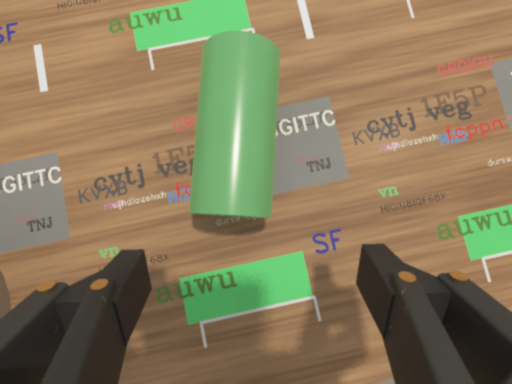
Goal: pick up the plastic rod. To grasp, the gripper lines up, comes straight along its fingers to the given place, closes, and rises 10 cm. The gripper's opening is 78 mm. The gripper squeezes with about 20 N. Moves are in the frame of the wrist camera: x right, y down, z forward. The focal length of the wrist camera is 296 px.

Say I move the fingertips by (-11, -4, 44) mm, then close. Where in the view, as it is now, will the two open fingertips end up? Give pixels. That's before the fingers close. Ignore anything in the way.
(158, 240) and (308, 236)

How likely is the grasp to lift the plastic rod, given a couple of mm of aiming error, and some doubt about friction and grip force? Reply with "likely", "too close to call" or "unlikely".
unlikely
